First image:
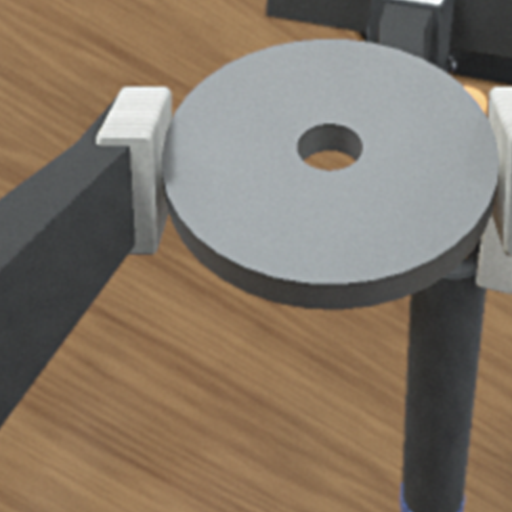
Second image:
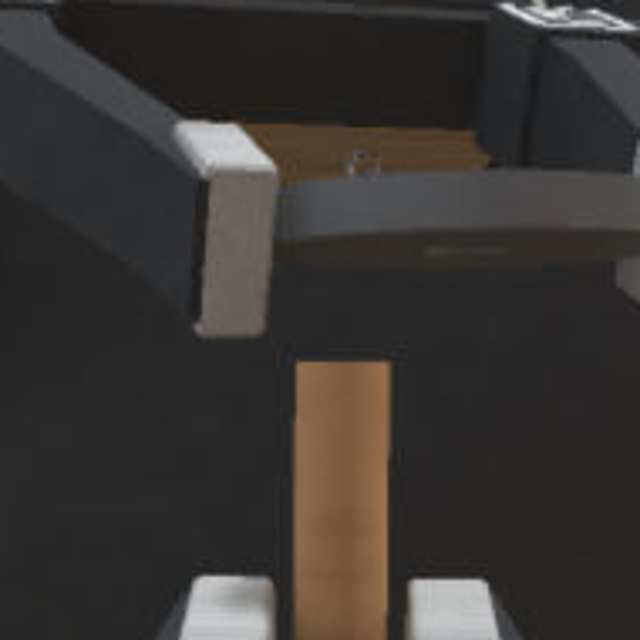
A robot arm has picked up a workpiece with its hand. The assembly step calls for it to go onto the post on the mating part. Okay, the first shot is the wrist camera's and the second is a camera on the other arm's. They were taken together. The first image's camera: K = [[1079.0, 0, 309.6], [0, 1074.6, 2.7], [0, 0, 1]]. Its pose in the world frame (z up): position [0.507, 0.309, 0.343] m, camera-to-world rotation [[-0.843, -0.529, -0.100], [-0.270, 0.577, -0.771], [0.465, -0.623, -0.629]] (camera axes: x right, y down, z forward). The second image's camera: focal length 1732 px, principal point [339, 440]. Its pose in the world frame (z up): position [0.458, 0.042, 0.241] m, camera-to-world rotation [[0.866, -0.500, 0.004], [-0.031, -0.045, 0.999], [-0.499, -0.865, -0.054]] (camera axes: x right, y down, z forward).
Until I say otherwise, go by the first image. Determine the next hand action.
Move the workpiece 18 mm right and 28 mm away from the camera. Then slide it straight on.
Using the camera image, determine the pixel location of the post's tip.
[462, 101]
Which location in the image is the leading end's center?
[329, 174]
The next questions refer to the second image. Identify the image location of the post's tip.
[342, 361]
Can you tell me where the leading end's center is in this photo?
[466, 251]
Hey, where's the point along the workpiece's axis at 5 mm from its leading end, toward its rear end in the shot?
[465, 200]
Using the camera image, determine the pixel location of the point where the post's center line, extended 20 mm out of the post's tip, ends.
[345, 113]
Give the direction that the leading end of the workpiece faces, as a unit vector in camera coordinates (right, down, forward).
[0.01, 1.00, 0.02]
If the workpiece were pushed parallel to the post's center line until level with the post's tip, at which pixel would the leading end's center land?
[464, 363]
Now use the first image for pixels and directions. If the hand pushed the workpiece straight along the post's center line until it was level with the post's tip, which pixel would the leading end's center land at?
[331, 231]
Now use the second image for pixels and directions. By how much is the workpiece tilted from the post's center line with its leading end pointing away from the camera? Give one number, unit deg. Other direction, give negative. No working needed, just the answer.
-1
